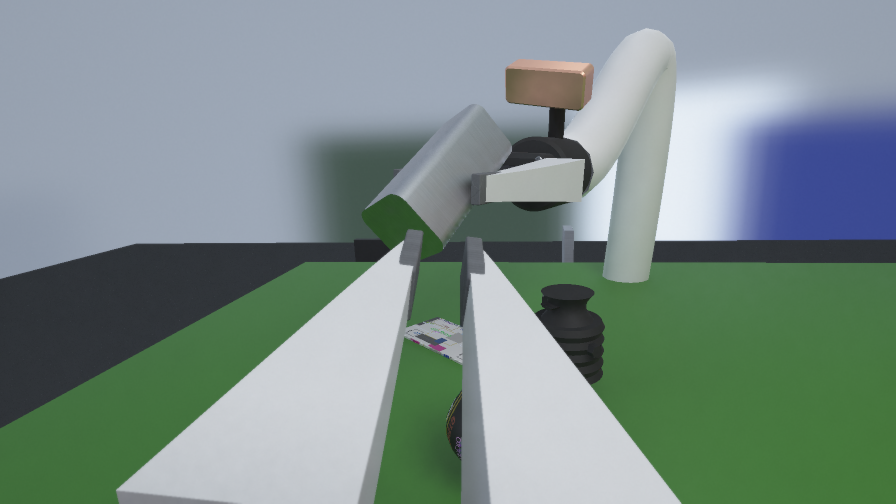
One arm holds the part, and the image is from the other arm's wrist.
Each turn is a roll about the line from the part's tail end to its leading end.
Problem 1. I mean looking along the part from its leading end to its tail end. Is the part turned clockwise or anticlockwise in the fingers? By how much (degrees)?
29° anticlockwise
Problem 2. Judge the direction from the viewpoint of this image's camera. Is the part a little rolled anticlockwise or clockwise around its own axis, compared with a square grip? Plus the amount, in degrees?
29° anticlockwise
